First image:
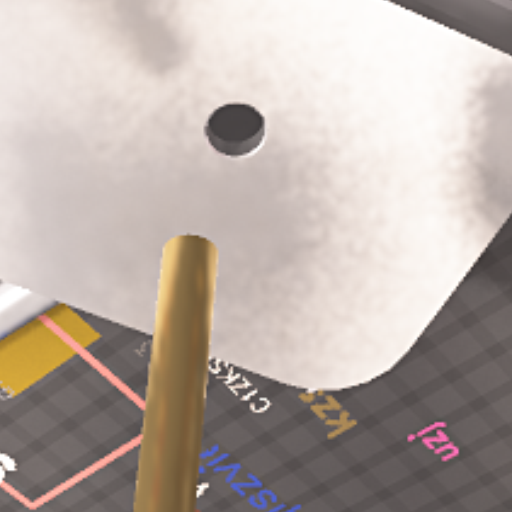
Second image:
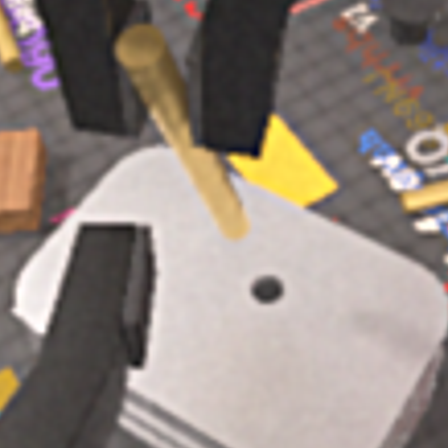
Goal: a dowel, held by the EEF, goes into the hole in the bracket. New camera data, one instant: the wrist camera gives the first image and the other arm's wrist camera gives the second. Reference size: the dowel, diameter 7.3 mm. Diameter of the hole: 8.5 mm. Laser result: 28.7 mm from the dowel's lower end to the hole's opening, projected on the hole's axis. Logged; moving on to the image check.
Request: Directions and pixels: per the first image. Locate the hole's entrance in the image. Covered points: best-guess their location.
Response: (235, 131)
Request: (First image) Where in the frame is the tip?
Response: (190, 253)
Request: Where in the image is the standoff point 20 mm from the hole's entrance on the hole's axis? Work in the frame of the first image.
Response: (235, 210)
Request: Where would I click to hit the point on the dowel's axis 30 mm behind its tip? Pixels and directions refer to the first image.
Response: (170, 446)
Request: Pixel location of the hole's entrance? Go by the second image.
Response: (267, 288)
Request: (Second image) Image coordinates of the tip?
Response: (234, 225)
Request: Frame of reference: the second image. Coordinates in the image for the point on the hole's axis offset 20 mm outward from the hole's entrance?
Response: (263, 245)
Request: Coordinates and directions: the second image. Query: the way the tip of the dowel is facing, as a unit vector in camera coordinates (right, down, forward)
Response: [0.14, 0.36, 0.92]
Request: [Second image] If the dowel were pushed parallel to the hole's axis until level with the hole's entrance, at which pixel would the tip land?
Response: (244, 288)
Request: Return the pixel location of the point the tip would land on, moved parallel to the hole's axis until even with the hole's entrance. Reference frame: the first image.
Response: (195, 136)
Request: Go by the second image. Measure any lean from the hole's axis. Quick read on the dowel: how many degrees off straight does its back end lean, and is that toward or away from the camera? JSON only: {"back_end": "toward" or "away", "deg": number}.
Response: {"back_end": "toward", "deg": 13}
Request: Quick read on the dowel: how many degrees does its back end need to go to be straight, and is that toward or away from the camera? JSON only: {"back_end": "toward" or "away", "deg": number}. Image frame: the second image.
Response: {"back_end": "away", "deg": 13}
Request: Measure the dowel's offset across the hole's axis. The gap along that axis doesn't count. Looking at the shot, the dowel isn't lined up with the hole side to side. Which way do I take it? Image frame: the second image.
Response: Right
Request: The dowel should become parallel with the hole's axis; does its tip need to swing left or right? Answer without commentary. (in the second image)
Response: Left
